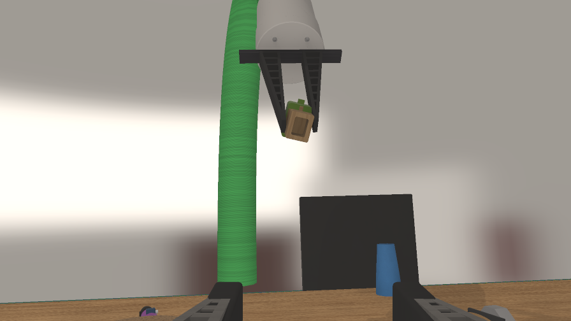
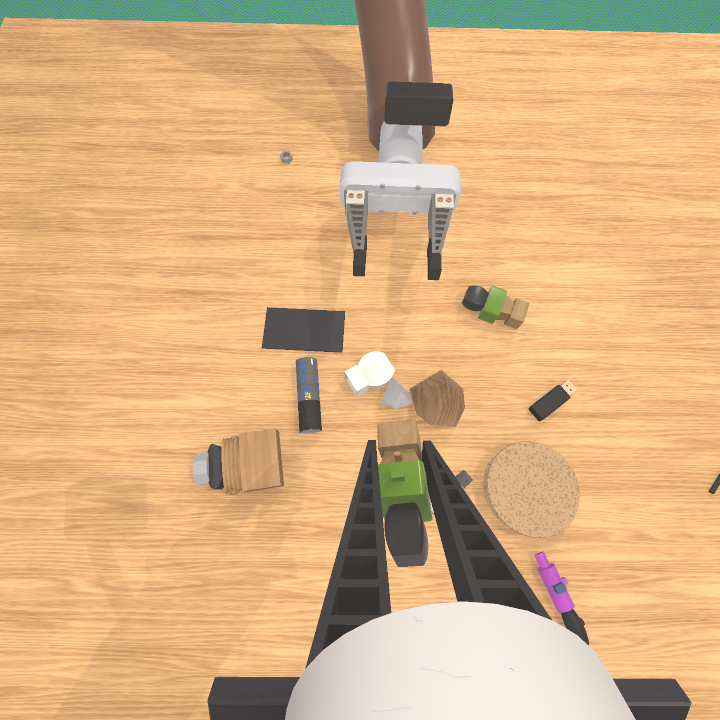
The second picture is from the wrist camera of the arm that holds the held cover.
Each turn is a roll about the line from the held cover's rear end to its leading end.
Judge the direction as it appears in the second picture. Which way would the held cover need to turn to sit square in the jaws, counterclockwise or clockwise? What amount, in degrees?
14° clockwise
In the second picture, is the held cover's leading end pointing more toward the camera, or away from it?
Away
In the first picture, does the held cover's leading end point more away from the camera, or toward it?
Toward
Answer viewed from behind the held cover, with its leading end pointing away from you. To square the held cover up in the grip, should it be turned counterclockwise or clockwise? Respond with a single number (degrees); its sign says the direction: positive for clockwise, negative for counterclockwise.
14
